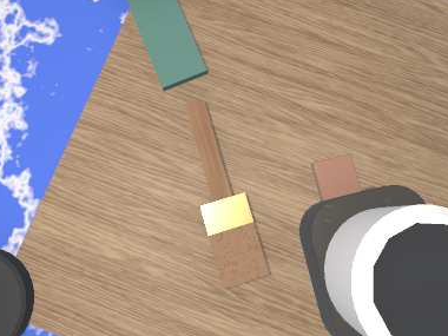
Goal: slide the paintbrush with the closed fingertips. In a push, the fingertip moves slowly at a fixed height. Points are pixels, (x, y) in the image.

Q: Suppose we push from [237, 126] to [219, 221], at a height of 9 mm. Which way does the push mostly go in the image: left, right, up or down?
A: down

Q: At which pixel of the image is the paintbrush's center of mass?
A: [223, 202]

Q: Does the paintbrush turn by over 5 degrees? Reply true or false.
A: false
